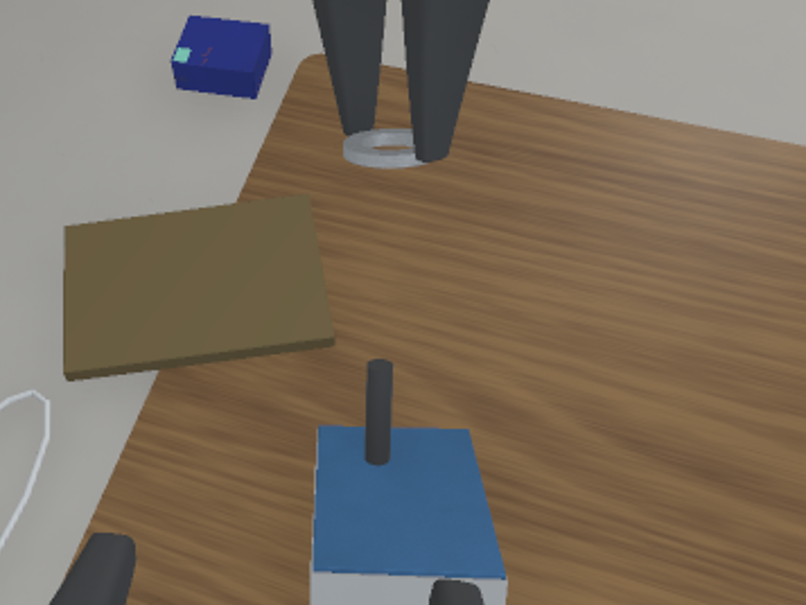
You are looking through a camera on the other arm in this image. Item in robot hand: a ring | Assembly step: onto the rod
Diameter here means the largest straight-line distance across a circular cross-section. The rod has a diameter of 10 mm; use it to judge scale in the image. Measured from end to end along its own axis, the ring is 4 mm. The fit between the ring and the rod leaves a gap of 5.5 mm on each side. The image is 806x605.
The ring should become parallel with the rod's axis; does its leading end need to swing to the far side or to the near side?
Near side
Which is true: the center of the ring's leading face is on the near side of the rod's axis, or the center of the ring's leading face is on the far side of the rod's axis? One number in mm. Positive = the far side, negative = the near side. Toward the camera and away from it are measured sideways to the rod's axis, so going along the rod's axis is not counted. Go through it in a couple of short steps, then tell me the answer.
Leading end at (391,153), rod at (380,364)
Gap along the axis ≈ 80.1 mm
Pushed straight on, it lands at (384,363)
Its miss has a component of 1.7 px to the far side
Scale that way ≈ 1.21 px/mm
Offset = 1.7 / 1.21 = 1.4 mm
Answer: 1.4
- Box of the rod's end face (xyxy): [366, 358, 393, 370]
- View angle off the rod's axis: 63°
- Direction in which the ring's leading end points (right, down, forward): [0.06, 0.90, 0.43]
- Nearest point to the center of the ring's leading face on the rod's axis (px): (386,154)
